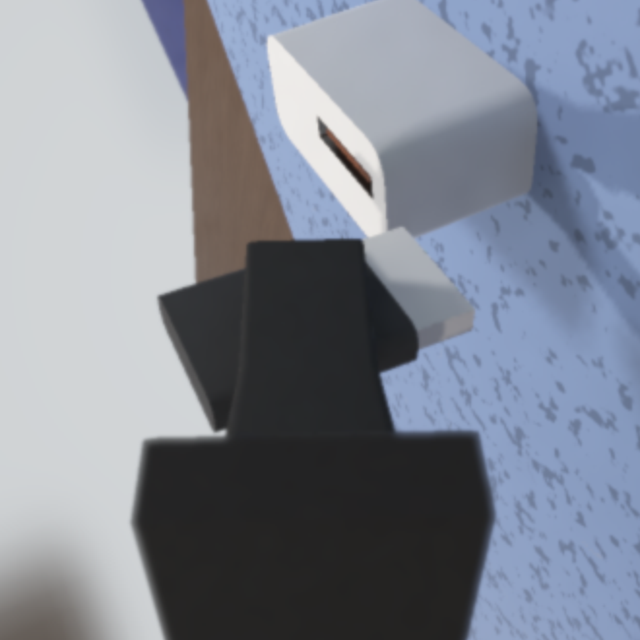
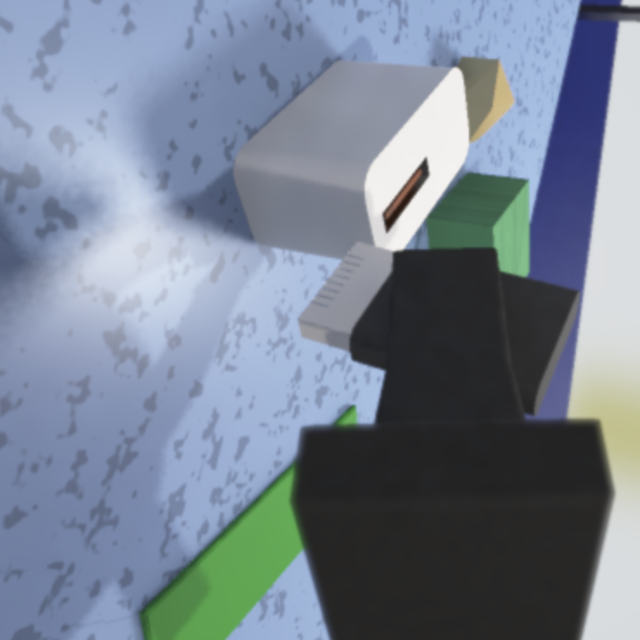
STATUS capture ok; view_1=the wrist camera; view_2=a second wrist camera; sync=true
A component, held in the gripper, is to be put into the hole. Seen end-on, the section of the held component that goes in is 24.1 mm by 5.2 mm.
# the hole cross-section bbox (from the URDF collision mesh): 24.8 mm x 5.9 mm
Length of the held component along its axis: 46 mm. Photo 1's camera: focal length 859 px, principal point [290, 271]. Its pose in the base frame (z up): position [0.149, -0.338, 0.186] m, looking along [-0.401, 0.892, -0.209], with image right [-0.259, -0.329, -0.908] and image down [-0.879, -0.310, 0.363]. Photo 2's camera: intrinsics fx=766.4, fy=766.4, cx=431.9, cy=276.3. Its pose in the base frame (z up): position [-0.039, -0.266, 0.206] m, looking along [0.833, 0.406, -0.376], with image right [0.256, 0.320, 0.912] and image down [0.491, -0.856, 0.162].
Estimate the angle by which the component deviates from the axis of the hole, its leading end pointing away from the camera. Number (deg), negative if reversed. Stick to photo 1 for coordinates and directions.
4
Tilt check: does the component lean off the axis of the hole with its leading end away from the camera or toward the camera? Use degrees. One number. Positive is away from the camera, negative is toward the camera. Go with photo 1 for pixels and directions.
4
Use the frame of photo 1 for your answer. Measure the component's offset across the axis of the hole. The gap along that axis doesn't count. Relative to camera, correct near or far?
Far
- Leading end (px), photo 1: [436, 276]
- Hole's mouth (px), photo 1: [343, 155]
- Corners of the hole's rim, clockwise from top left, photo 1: [316, 114], [371, 177], [373, 200], [319, 137]
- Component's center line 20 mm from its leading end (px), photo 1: [333, 310]
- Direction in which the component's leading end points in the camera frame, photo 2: [-0.92, -0.24, 0.31]
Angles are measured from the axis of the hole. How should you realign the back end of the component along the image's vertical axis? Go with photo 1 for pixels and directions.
Tilt it down
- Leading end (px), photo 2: [329, 287]
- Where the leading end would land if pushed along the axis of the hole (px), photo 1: [438, 275]
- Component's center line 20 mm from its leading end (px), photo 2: [423, 313]
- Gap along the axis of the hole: 0.4 mm
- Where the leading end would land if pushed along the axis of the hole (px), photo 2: [328, 286]
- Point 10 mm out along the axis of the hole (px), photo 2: [447, 198]
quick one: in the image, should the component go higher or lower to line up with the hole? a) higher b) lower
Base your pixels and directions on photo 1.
a
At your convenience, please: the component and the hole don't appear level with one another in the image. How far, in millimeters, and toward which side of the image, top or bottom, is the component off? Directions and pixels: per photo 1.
Toward the bottom, 27.2 mm
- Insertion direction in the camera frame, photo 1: [0.91, -0.36, 0.21]
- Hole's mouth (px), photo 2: [407, 193]
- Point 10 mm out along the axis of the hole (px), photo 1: [298, 172]
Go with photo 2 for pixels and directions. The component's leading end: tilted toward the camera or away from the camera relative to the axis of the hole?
Toward
